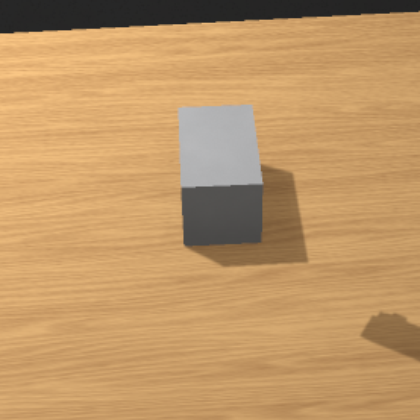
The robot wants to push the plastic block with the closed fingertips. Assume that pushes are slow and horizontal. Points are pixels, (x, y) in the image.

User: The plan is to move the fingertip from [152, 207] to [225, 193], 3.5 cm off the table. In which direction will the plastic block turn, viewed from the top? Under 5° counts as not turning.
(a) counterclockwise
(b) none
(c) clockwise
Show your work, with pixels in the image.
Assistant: In the image, it goes mostly right.
The center of mass is at [218, 173]. Projected to the push's height, it's at [218, 158].
The push's line passes below the center of mass.
Pushing right, below the center of mass, turns it counterclockwise.
Answer: a
